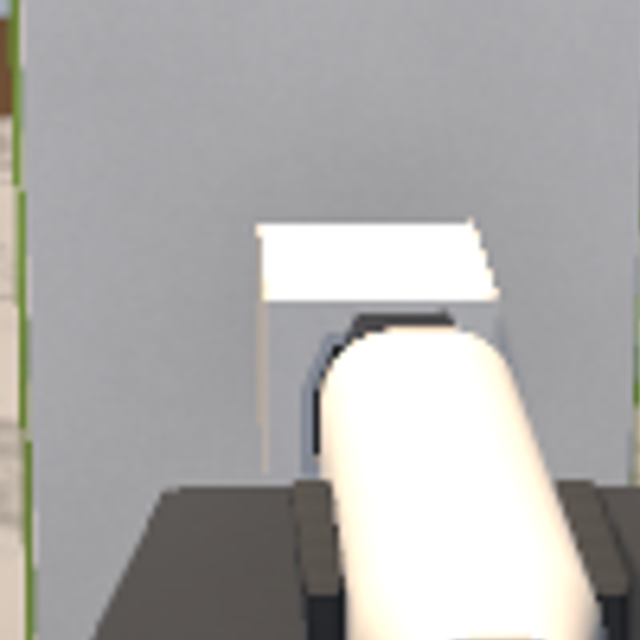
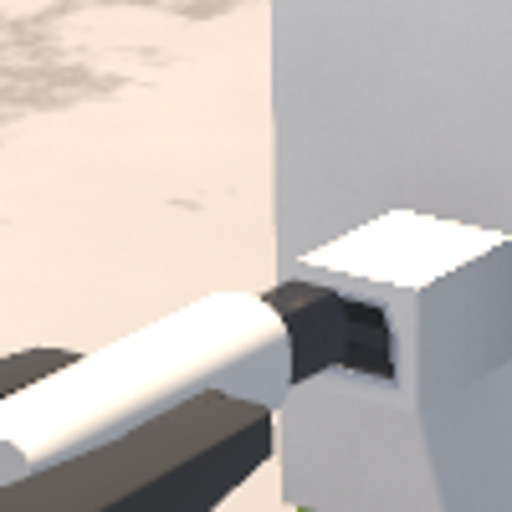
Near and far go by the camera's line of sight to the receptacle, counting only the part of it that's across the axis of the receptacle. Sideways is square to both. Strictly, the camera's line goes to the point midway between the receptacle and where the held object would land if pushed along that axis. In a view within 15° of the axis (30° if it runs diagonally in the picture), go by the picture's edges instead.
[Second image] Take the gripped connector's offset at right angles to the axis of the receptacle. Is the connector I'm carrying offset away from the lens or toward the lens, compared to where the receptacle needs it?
It's offset toward the lens.
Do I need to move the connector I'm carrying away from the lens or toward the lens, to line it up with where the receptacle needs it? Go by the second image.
I need to move it away from the lens.
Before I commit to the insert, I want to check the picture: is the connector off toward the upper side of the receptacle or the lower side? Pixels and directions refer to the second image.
It's off toward the upper side in the picture.
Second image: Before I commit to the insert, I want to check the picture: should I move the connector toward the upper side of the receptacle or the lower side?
Move it toward the lower side in the picture.
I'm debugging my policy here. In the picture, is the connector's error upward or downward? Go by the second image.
Upward
